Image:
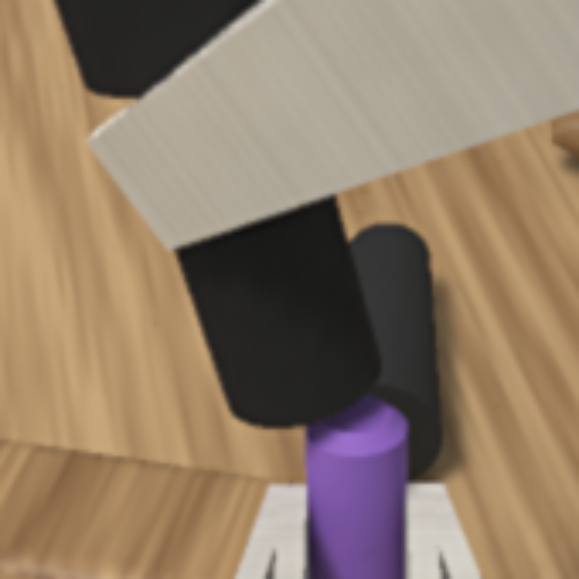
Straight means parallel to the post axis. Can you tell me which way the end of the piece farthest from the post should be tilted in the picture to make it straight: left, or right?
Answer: Right

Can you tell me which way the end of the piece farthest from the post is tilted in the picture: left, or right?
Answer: Left

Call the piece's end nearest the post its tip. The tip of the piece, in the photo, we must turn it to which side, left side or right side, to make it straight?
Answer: left

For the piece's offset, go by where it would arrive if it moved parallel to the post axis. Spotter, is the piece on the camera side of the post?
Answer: No

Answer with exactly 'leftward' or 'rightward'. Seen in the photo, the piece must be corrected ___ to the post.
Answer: rightward

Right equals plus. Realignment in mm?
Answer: 4.9 mm
